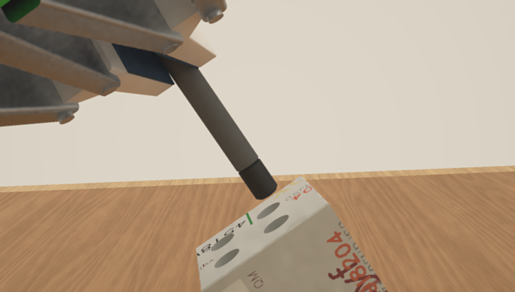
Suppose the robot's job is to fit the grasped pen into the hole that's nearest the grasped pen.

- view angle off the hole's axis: 74°
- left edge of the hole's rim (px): (263, 232)
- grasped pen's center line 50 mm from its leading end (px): (184, 71)
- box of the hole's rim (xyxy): [263, 214, 288, 233]
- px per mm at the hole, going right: 2.9
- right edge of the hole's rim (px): (288, 215)
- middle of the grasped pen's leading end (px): (268, 193)
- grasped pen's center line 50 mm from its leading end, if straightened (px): (184, 71)
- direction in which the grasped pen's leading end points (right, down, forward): [0.55, 0.81, 0.18]
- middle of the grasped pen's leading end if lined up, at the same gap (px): (258, 198)
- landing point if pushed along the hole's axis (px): (286, 219)
